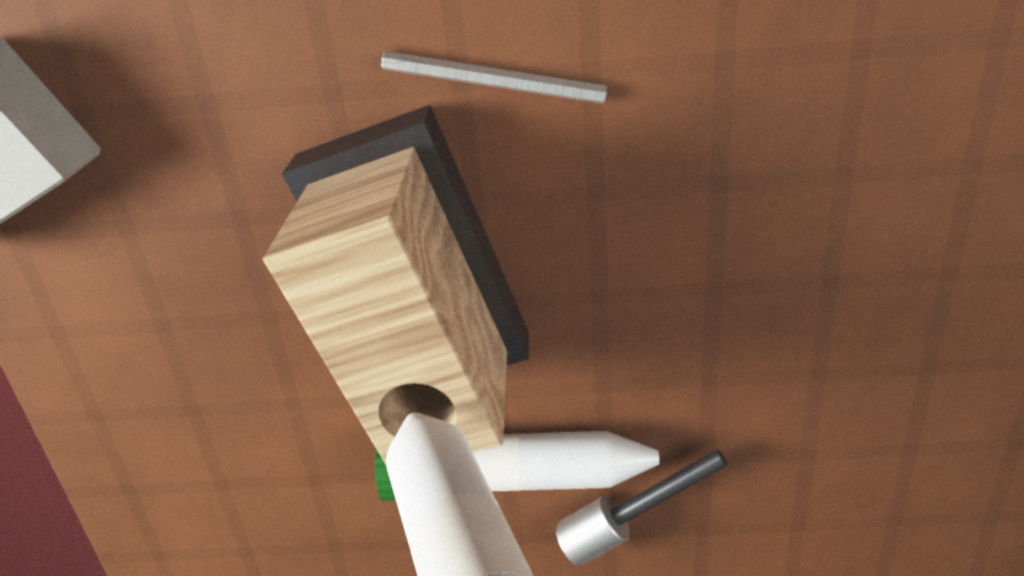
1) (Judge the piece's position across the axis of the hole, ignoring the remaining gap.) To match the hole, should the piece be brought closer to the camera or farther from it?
Farther

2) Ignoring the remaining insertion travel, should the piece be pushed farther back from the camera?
Yes.

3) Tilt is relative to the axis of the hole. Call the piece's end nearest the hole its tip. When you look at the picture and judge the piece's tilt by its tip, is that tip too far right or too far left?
The tip is too far left.

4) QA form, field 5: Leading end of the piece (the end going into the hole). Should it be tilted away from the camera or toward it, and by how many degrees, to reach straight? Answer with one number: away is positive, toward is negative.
-14.2°
